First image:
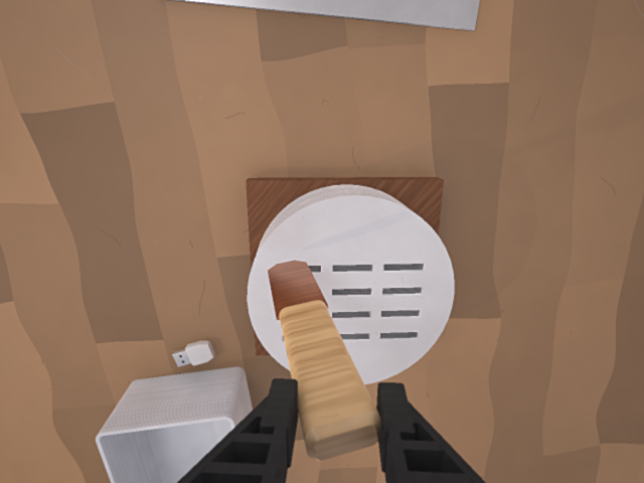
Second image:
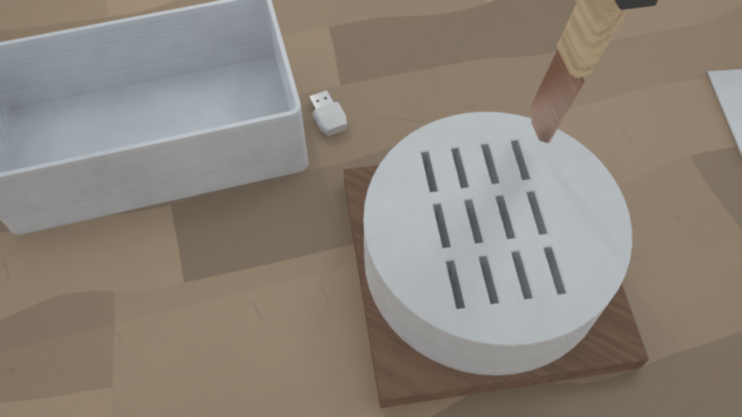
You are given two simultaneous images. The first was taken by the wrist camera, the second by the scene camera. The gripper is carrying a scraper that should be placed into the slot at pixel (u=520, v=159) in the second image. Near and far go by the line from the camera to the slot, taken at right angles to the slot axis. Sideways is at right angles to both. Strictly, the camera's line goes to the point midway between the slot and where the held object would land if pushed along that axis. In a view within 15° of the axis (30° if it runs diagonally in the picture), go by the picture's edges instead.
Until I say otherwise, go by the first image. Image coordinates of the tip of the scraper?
[285, 262]
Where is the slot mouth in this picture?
[300, 269]
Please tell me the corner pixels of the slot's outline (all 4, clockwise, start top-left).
[280, 266], [321, 265], [321, 272], [280, 273]
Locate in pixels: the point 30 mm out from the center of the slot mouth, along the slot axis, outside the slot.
[300, 290]
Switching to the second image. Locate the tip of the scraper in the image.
[535, 131]
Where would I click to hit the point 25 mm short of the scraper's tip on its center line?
[549, 106]
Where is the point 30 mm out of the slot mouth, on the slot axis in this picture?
[531, 123]
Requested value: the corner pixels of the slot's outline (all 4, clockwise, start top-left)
[510, 140], [518, 139], [530, 178], [522, 179]
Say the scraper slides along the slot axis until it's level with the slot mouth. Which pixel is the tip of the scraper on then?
[532, 143]
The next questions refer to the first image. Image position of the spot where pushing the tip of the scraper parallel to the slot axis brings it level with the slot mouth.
[286, 256]
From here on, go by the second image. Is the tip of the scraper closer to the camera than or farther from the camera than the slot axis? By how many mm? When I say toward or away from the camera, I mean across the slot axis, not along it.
11 mm farther
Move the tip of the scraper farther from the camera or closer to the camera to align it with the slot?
Closer
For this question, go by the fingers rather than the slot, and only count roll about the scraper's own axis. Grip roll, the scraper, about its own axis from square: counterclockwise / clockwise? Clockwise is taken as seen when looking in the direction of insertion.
Counterclockwise
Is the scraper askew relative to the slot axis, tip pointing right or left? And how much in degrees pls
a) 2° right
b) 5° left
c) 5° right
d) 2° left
b
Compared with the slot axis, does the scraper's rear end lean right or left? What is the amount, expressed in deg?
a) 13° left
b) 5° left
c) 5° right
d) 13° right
c
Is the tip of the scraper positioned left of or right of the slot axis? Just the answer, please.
Right
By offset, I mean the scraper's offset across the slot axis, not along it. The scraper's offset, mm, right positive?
3 mm
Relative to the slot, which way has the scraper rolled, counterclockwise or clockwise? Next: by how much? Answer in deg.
9° counterclockwise
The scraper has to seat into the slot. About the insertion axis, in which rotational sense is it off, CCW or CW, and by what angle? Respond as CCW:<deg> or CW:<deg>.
CCW:9
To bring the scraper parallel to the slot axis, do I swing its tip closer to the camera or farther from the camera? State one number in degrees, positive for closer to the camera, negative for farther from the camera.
+7
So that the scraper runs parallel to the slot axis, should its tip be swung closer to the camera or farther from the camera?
Closer
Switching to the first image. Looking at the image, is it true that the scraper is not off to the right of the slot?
Yes
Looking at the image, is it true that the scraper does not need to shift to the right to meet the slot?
No
